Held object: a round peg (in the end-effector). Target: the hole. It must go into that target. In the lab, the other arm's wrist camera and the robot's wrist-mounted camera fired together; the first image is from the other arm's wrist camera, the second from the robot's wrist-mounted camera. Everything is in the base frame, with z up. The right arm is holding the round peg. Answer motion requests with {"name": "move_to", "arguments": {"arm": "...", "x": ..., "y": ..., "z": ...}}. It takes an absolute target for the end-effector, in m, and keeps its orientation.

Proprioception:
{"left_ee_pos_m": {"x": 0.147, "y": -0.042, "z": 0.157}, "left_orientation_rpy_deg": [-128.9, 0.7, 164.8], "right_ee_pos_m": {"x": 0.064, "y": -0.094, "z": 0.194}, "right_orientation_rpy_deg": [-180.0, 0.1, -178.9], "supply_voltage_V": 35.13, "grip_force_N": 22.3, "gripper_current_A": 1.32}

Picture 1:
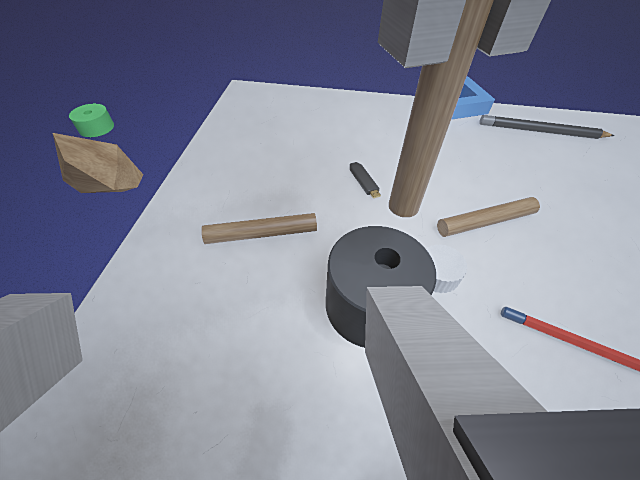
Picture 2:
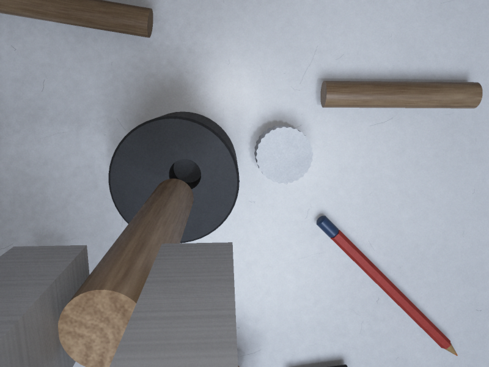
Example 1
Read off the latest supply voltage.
35.13 V
